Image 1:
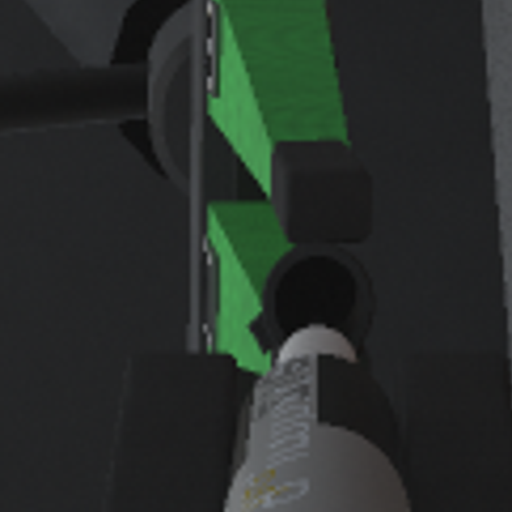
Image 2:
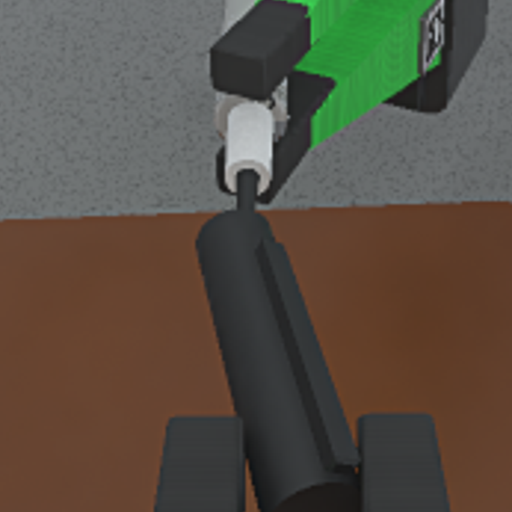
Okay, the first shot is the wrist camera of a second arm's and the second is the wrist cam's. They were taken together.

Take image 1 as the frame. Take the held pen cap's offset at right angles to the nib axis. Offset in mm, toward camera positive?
1.7 mm
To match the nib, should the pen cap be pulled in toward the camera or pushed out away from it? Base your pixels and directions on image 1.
Pushed out
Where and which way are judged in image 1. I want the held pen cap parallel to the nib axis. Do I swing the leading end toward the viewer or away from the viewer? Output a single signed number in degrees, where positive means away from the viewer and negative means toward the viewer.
+14.1
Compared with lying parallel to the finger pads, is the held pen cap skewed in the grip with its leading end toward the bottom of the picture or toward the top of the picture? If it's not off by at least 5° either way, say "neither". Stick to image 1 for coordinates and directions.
up
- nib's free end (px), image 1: [317, 331]
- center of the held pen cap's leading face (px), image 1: [317, 303]
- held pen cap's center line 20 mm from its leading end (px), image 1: [319, 296]
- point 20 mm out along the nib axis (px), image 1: [317, 277]
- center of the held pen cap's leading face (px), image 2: [233, 238]
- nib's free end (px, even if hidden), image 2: [245, 221]
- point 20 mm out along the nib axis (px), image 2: [240, 316]
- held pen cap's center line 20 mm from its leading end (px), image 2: [261, 334]
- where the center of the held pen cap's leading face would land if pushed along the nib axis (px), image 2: [234, 222]
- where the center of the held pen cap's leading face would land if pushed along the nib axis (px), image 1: [317, 313]
